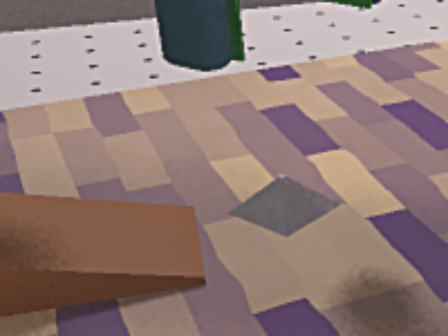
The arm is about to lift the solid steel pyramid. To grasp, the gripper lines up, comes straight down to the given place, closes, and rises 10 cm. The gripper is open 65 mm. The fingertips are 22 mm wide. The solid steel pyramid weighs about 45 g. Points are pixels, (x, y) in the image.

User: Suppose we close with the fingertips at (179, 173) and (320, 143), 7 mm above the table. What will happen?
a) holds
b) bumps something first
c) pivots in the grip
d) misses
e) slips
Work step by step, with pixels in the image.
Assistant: Way in: clear.
Between the pads: nothing. They close 16 mm to the side of it.
Answer: d
